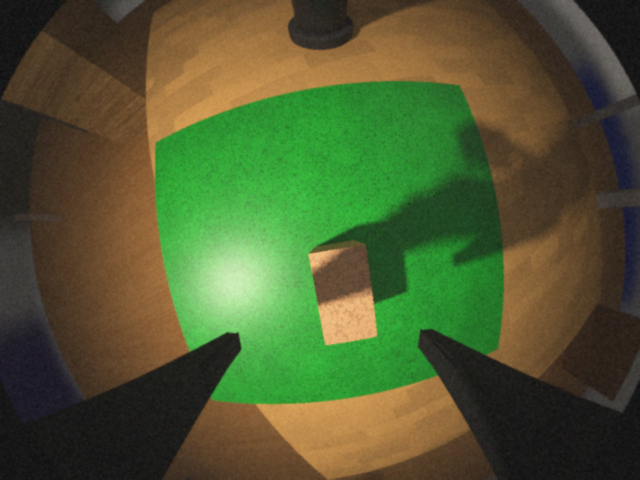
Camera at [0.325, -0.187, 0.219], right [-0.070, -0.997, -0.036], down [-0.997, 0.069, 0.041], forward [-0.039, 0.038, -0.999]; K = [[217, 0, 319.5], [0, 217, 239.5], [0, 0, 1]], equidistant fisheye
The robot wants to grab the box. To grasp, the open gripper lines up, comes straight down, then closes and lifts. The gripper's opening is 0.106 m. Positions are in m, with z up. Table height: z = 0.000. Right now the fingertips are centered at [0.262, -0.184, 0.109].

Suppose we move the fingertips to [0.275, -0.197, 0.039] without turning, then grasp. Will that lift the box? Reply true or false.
true

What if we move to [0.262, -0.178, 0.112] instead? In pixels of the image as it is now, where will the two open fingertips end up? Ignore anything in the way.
[230, 341] and [412, 340]

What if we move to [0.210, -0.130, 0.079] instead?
[210, 370] and [332, 382]

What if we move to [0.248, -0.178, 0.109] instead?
[236, 358] and [407, 358]

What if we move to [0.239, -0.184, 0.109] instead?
[247, 370] and [415, 367]

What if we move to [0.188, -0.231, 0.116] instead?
[326, 430] and [464, 407]

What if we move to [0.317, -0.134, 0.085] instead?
[184, 250] and [329, 248]

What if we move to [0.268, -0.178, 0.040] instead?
[262, 298] and [383, 296]

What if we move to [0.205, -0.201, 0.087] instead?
[287, 389] and [421, 381]
